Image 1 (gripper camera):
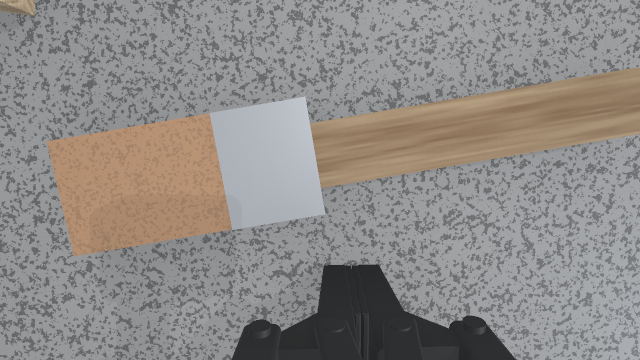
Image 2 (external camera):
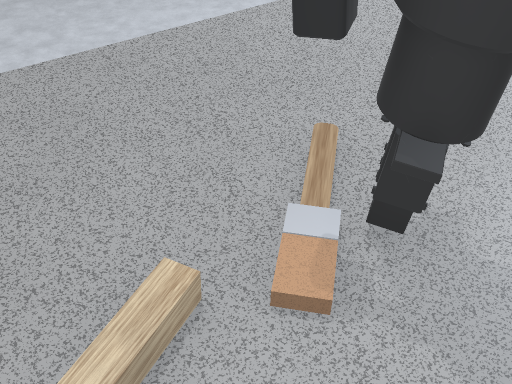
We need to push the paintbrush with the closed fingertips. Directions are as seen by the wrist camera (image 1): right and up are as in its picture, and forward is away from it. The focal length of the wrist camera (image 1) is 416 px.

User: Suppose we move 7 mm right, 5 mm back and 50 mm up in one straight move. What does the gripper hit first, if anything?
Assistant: The paintbrush
